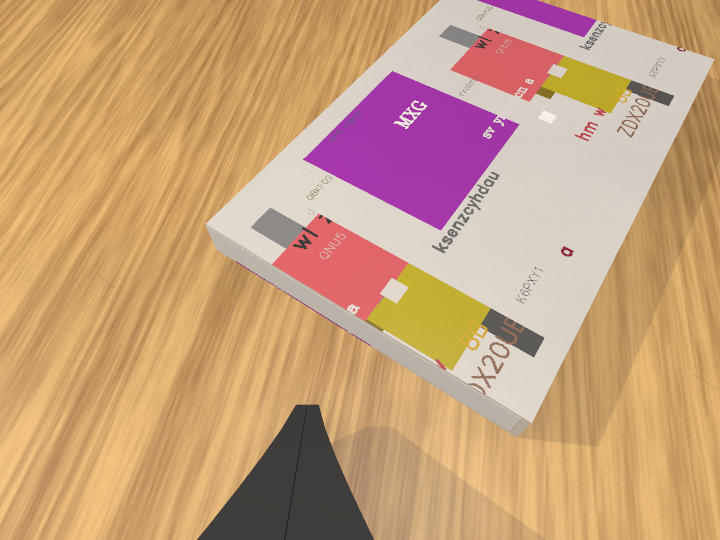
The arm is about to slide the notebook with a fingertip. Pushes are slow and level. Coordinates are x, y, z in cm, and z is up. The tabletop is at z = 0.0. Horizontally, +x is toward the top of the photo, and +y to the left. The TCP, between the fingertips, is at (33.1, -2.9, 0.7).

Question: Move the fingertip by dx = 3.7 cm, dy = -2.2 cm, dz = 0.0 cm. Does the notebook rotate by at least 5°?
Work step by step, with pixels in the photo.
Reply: The push goes from (308, 421) to (404, 273).
In the photo, it goes mostly up.
The center of mass is at (484, 147).
The push's line passes through the center of mass.
Pushing up, through the center of mass, slides it with almost no turn.
Answer: No

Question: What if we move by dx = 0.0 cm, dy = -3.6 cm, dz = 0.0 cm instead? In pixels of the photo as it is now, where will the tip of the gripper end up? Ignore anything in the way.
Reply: (477, 420)

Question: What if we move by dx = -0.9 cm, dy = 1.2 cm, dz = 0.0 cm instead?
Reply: (247, 465)
